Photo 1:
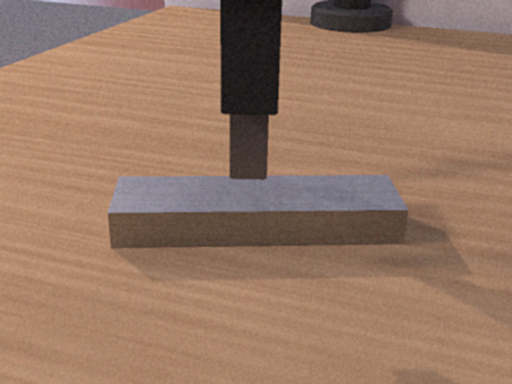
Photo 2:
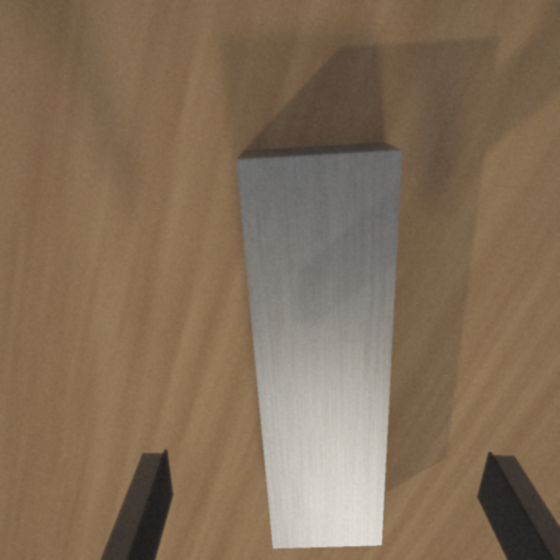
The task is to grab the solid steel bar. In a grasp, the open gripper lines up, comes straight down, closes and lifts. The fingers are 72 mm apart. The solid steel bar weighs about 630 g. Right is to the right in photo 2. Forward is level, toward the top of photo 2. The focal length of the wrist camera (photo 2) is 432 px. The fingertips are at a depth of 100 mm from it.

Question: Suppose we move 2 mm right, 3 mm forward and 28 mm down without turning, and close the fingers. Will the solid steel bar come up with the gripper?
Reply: Yes.

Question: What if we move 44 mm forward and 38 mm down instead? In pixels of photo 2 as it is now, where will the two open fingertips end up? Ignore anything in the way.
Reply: [188, 240] and [454, 241]
